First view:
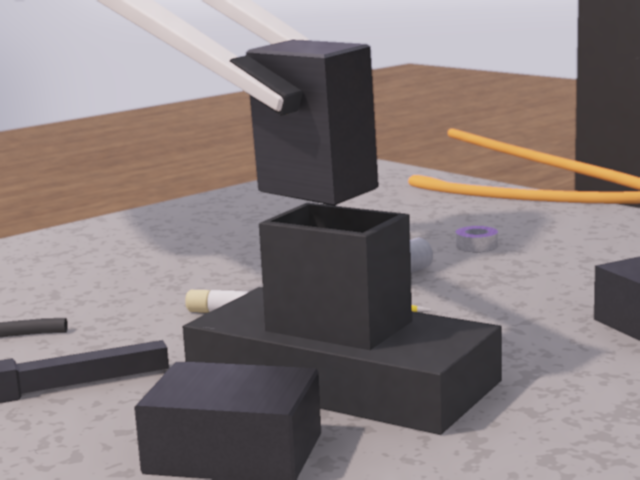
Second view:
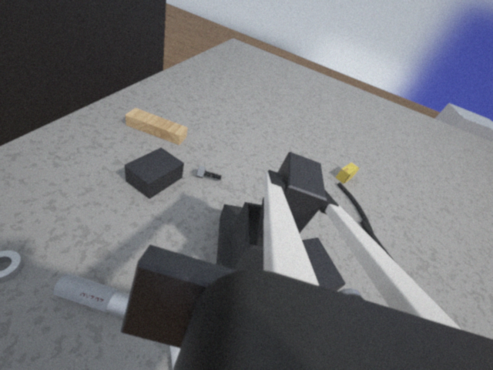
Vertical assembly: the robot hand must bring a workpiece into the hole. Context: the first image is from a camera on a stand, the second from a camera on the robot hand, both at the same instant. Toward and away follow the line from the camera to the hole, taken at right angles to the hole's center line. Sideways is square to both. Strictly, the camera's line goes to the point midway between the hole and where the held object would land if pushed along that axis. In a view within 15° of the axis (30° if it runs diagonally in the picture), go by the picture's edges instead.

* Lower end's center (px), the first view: [318, 191]
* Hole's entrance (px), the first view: [334, 217]
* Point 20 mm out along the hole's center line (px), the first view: [331, 159]
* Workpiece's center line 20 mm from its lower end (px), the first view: [313, 132]
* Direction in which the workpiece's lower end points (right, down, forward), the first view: [0.07, 0.95, 0.31]
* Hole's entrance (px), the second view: [264, 225]
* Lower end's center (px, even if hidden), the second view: [274, 222]
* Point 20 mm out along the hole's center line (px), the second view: [273, 208]
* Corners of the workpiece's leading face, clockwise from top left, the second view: [262, 201], [287, 210], [287, 245], [258, 236]
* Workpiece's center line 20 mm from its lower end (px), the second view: [286, 204]
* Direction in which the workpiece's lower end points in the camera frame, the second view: [-0.32, 0.69, 0.65]
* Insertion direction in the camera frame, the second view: [-0.27, 0.70, 0.66]
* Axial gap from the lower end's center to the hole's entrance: 0.0098 m
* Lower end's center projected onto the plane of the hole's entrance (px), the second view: [269, 230]
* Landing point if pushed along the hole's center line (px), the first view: [319, 219]
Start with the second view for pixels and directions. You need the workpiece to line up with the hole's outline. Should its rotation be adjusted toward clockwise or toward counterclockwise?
It should be adjusted toward counterclockwise.
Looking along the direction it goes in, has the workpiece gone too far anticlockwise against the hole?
No
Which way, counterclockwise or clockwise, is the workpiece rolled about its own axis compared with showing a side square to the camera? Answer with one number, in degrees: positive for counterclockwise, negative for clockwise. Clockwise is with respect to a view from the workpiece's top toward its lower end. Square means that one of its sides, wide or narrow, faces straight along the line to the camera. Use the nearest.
21
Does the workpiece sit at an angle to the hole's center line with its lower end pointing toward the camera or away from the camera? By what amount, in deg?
1° toward
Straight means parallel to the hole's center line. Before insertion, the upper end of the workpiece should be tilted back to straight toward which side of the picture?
Left
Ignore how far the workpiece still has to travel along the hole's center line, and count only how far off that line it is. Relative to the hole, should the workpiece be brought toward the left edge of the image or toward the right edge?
It should be brought toward the left edge.
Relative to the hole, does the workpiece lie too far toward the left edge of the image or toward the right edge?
It lies too far toward the right edge.
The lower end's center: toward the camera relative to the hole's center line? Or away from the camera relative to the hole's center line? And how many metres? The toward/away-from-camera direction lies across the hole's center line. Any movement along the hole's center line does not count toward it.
0.0015 m toward
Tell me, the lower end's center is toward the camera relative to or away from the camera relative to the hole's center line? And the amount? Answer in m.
0.0015 m toward
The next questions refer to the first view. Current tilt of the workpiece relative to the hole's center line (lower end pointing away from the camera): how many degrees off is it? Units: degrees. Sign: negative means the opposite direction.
2
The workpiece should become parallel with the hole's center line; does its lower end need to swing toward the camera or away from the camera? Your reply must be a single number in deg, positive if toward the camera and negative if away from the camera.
2
